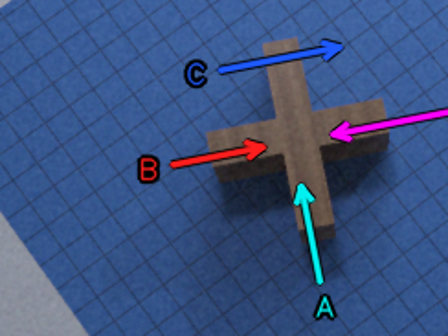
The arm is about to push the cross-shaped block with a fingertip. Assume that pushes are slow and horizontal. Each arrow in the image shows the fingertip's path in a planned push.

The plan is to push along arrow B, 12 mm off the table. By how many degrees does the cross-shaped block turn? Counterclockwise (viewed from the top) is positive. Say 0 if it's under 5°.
0
